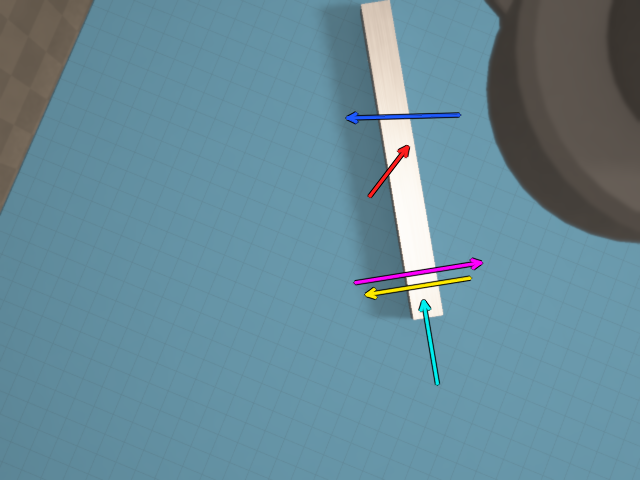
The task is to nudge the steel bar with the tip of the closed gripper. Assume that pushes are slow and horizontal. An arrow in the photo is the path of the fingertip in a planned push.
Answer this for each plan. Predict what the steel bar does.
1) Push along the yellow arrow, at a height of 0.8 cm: It slides, and turns clockwise by about 25° (seen from above).
